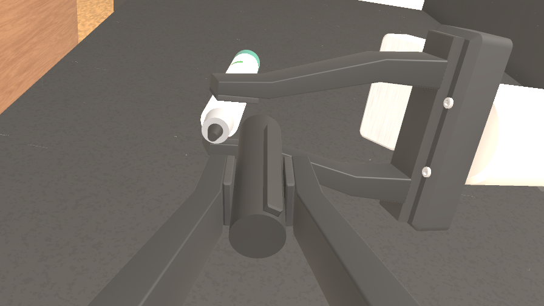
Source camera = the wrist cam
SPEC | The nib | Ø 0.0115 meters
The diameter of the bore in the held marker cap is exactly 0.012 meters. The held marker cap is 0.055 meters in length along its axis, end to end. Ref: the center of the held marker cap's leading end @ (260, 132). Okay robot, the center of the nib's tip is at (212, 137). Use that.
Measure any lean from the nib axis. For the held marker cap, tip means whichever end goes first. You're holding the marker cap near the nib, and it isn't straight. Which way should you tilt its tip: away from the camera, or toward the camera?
away
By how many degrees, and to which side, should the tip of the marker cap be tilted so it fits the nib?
6° to the right
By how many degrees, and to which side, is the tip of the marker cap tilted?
6° to the left
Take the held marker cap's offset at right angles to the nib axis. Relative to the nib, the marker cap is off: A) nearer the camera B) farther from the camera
A
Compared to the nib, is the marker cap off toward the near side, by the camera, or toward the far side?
Toward the near side, 8.1 mm.
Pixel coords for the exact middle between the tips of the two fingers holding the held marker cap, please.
(258, 175)
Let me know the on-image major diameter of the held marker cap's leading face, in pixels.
41
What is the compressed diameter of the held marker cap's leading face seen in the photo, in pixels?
36
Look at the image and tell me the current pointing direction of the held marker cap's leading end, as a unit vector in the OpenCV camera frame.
[-0.02, -0.51, 0.86]
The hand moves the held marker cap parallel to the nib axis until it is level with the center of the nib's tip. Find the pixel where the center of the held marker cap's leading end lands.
(260, 131)
